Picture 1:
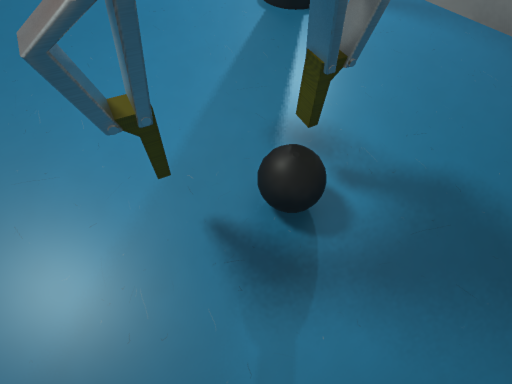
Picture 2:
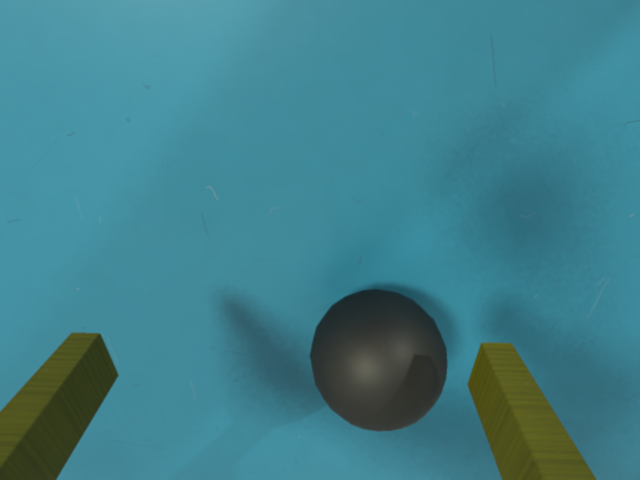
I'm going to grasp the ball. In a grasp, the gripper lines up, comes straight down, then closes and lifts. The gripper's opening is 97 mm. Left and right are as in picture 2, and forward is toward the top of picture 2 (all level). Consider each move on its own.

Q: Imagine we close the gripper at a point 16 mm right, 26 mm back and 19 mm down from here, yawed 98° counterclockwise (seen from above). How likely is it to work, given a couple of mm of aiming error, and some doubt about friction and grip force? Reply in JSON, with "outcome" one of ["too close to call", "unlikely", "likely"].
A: {"outcome": "too close to call"}

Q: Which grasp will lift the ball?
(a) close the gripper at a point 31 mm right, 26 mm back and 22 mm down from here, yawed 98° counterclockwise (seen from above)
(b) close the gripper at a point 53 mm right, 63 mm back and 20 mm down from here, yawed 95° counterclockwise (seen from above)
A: (a)

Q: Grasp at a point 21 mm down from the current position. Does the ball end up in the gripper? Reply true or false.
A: false

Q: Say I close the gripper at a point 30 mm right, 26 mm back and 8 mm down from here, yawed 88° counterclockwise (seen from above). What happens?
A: It slips out of the fingers as they lift.

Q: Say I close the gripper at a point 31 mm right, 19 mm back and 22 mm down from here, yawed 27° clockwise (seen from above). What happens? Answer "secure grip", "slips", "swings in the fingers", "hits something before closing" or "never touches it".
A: secure grip

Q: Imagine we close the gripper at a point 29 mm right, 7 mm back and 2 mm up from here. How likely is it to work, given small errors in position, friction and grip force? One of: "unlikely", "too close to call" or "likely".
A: unlikely
